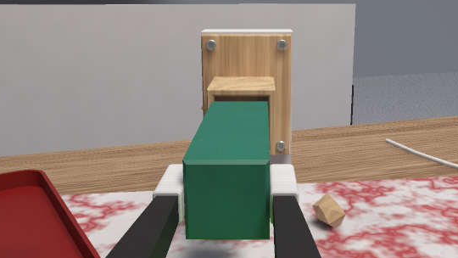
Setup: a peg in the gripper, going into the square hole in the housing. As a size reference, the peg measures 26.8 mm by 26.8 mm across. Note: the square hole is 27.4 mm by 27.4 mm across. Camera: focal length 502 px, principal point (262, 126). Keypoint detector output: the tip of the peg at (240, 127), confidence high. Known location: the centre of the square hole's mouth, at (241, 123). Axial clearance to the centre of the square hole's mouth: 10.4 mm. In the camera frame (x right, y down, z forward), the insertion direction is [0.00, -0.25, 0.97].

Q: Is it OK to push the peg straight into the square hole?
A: Yes. It's lined up and straight, so guide it straight in.
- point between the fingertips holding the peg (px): (231, 178)
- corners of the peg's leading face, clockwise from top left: (214, 103), (265, 103), (265, 151), (215, 151)
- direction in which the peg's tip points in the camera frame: [0.00, -0.25, 0.97]
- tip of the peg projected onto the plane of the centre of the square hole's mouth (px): (241, 122)
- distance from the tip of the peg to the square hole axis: 0.2 mm
